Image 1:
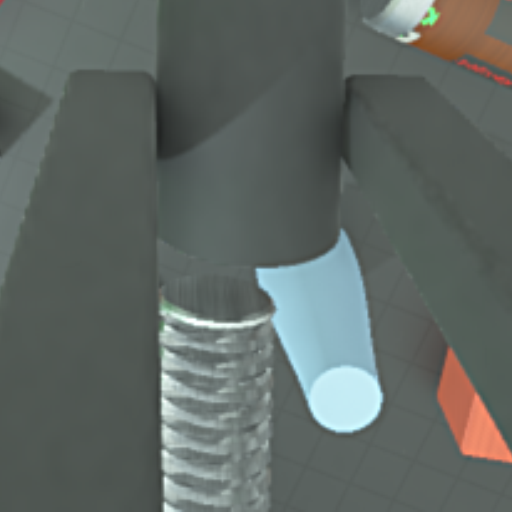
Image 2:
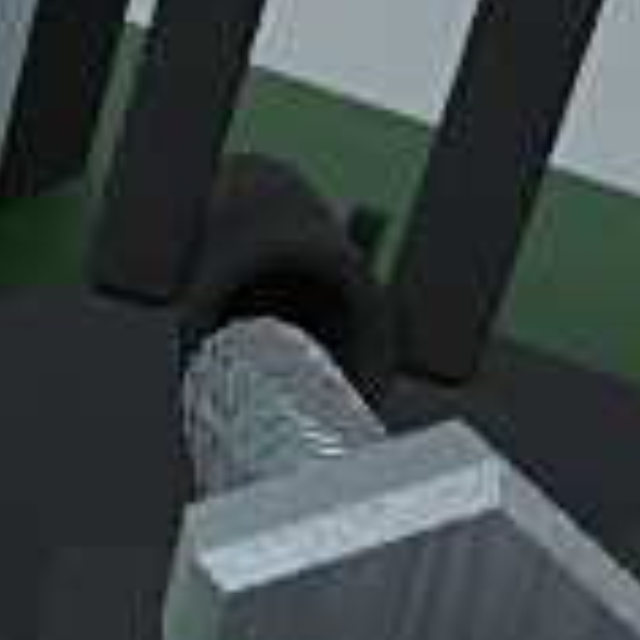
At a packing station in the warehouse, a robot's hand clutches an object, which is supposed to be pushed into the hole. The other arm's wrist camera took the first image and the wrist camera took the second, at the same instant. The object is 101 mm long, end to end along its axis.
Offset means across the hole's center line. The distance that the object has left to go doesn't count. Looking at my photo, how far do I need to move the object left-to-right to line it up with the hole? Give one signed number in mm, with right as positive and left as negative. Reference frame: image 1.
+3.4 mm
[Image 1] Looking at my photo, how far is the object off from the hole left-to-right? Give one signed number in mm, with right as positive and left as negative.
-3.4 mm
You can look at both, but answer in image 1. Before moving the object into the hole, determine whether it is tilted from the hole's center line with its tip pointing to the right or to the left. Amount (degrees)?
right, 1 degree
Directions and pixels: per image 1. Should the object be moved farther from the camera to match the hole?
No
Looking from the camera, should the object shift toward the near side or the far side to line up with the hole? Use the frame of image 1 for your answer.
Near side
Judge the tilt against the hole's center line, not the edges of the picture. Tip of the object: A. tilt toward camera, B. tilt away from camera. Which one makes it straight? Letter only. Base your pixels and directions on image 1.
A
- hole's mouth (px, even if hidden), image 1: [244, 228]
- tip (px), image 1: [216, 294]
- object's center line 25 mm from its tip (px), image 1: [208, 495]
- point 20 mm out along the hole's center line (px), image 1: [240, 384]
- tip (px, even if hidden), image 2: [259, 394]
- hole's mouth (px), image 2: [288, 346]
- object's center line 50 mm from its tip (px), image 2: [312, 512]
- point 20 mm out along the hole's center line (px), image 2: [307, 397]
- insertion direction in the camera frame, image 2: [-0.02, -0.16, 0.99]
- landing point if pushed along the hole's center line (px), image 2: [252, 369]
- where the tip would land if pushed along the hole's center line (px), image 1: [218, 217]
